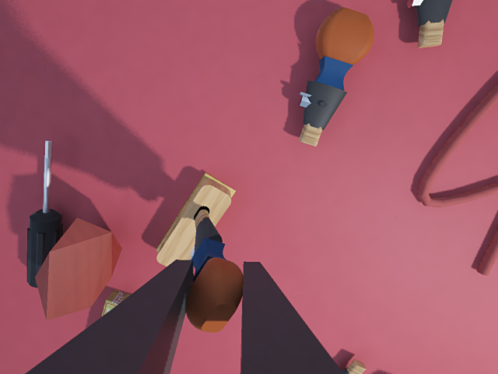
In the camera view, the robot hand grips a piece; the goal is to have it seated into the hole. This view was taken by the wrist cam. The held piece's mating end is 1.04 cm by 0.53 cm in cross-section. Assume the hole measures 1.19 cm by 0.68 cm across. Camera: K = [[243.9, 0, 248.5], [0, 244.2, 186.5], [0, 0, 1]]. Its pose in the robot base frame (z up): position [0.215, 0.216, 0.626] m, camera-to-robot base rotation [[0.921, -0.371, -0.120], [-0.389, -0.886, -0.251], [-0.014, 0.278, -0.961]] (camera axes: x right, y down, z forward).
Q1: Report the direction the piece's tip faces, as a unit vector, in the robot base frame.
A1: [-0.17, 0.29, -0.94]

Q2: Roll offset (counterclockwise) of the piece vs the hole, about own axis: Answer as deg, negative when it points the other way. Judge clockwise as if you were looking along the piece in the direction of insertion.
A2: 3

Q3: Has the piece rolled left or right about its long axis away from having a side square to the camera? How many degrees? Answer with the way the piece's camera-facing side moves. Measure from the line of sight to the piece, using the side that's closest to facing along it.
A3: 35 deg right

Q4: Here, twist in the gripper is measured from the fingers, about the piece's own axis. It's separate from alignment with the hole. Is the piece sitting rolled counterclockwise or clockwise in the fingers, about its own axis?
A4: clockwise

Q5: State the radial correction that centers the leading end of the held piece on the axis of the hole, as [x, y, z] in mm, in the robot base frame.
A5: [0.0, 0.0, 0.0]

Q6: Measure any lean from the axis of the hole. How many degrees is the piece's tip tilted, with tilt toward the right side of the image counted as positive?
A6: -10°

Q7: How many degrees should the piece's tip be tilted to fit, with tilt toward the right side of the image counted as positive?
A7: 10°

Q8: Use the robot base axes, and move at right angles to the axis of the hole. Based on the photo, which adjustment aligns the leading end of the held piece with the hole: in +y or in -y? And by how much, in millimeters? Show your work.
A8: Move right ≈ 0.0 mm, along [0.82, -0.56, -0.14]
Move away from the camera ≈ 0.0 mm, along [-0.57, -0.82, -0.06]
y: 0.0 × -0.56 + 0.0 × -0.82 = 0.0 mm
Final answer: 0.0 mm

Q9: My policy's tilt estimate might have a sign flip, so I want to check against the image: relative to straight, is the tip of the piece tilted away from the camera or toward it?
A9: The tip is tilted toward the camera.

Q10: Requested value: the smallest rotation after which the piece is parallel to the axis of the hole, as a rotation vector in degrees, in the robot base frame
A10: [-10, -6, 0]

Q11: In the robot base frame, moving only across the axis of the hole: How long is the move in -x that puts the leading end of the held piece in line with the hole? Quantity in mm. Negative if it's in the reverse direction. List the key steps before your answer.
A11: Move right ≈ 0.0 mm, along [0.82, -0.56, -0.14]
Move away from the camera ≈ 0.0 mm, along [-0.57, -0.82, -0.06]
x: 0.0 × 0.82 + 0.0 × -0.57 = 0.0 mm
Final answer: 0.0

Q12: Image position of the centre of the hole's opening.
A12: [201, 214]

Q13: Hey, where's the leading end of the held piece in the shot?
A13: [201, 216]

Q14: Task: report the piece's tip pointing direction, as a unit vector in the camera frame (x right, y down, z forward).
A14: [-0.26, -0.46, 0.85]

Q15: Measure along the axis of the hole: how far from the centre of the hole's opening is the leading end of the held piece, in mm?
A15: 2.5 mm

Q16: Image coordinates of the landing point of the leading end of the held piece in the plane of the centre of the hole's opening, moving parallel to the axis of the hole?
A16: [201, 214]

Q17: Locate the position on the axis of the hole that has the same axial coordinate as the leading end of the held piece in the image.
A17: [201, 216]
